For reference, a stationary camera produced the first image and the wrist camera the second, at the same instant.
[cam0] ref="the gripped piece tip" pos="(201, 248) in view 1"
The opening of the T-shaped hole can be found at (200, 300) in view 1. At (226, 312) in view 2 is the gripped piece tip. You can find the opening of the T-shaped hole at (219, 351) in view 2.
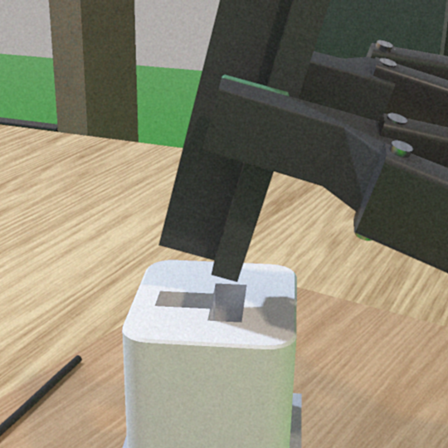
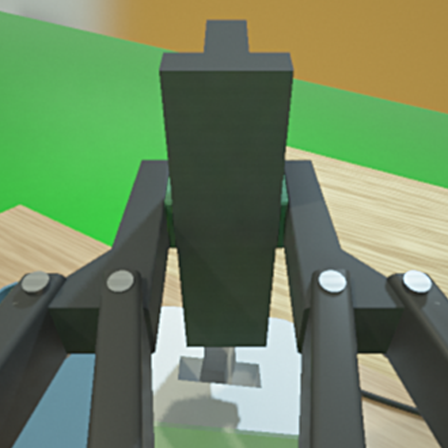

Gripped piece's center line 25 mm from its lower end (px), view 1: (223, 170)
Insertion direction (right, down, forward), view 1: [0.01, 0.89, 0.45]
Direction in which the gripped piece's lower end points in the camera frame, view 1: [-0.22, 0.77, 0.60]
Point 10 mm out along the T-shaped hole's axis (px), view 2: (224, 328)
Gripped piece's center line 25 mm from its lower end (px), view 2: (226, 258)
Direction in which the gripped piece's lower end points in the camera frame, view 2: [0.00, 0.78, 0.63]
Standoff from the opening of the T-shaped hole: 0.0164 m
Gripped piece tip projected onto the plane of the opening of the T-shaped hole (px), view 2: (218, 352)
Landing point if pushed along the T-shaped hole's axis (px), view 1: (200, 301)
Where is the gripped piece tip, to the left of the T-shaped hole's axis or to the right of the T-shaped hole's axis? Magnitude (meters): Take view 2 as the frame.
0.0004 m left
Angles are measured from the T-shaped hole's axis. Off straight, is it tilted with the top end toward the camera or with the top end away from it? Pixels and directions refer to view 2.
Top toward
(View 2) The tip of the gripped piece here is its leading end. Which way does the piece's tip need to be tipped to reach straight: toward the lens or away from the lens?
Toward the lens, by 16°.
